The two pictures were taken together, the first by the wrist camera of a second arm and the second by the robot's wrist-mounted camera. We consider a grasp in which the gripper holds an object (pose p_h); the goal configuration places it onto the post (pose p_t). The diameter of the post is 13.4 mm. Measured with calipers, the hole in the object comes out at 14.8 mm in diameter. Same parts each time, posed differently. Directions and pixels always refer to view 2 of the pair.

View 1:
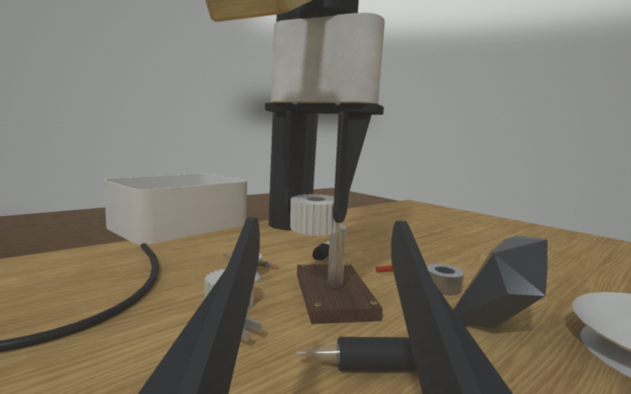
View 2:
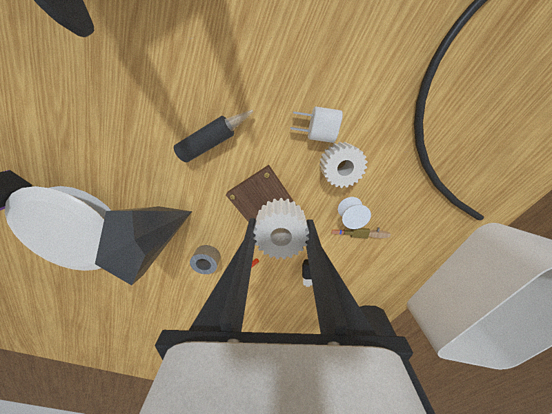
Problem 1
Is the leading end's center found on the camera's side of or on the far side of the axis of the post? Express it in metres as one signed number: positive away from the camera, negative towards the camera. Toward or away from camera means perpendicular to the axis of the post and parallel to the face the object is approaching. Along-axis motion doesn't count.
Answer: -0.0212
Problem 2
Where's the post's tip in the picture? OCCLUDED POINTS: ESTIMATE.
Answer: (266, 240)
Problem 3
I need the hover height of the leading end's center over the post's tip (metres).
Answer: 0.0011 m

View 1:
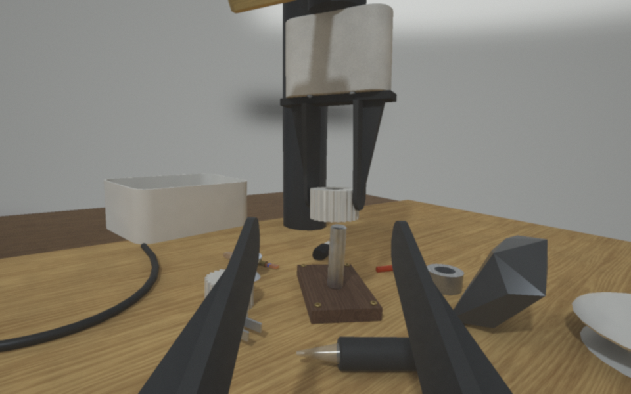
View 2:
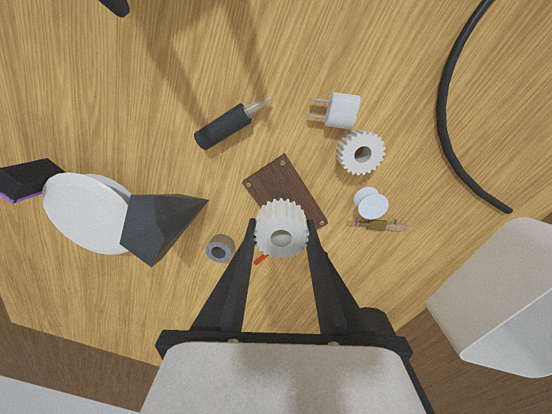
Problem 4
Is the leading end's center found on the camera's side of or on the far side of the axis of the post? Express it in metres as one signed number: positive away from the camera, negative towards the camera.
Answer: -0.0104
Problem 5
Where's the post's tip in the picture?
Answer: (281, 225)
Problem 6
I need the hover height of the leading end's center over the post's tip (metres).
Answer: 0.0087 m
